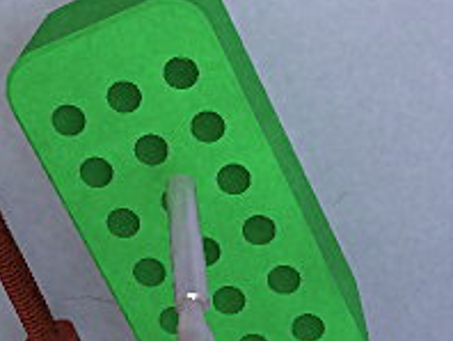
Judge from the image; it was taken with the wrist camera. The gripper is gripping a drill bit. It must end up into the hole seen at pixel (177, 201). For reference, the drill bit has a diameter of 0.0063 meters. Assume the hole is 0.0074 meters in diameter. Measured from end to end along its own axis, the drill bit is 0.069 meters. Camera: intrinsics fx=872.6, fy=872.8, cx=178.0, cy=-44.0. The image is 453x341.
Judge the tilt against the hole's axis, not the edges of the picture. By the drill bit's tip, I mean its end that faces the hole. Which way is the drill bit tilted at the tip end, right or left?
Left
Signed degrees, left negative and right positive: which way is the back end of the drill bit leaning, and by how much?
+9°
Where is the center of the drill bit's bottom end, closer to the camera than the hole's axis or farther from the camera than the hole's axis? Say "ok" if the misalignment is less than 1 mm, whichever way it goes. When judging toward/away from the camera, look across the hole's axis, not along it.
closer
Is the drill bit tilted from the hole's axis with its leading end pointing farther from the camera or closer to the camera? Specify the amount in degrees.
closer, 13 degrees
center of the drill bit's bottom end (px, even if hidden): [180, 183]
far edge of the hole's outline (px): [176, 216]
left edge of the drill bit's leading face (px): [168, 183]
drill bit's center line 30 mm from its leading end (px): [192, 303]
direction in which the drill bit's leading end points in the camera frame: [-0.07, -0.47, 0.88]
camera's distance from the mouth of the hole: 19.8 cm
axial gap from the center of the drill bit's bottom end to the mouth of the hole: 10 mm
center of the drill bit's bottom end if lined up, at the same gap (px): [175, 225]
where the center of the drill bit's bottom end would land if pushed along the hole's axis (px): [182, 161]
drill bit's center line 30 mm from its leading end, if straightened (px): [169, 269]
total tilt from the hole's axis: 16 degrees
